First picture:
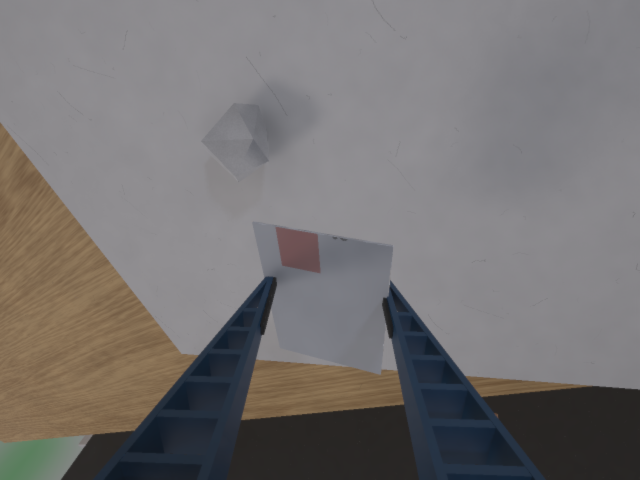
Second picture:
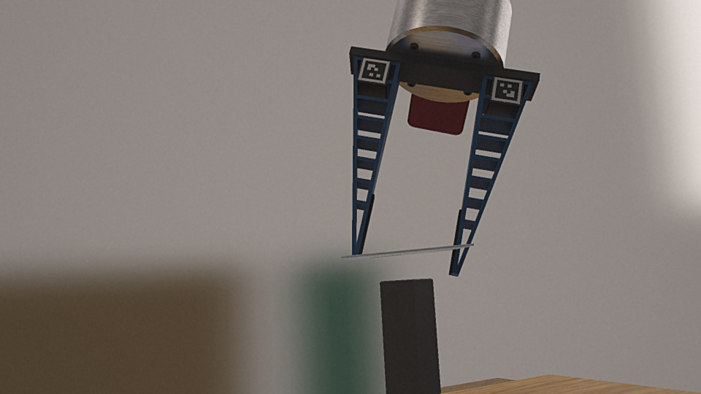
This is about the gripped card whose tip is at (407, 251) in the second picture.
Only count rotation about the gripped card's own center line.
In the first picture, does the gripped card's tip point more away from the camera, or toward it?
Away
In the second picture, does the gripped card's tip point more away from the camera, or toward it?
Toward
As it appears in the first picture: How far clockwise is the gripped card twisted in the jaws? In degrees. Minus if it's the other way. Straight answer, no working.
16
